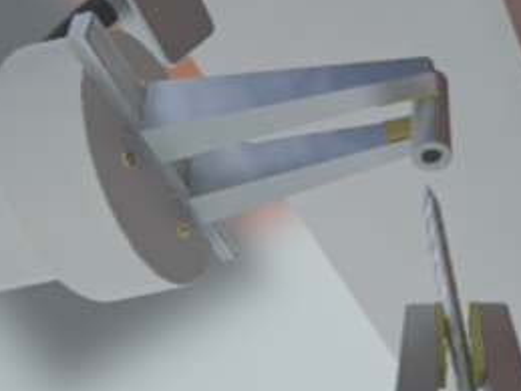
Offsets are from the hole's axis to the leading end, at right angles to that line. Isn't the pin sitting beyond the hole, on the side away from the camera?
No
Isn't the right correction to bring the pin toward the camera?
No
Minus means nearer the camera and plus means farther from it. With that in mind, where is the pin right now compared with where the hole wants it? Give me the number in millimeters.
-3.2 mm
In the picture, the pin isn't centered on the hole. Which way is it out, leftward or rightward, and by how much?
Leftward, 1.7 mm
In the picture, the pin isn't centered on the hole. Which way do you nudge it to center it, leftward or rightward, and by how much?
Rightward, 1.7 mm
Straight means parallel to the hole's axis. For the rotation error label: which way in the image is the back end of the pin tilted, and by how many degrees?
Right, 7.3°
